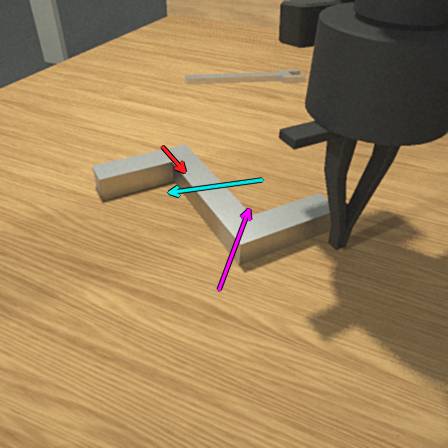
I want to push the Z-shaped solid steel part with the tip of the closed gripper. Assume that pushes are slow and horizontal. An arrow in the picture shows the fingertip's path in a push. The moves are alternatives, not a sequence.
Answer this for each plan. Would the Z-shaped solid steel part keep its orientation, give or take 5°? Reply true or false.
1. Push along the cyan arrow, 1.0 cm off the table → false
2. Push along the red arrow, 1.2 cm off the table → true
